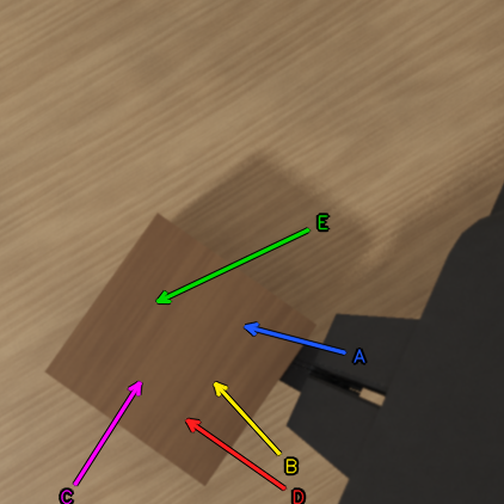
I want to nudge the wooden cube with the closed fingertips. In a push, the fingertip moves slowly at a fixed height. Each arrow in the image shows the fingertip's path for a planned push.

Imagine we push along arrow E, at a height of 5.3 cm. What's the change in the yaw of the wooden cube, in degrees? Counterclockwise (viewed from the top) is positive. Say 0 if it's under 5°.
21
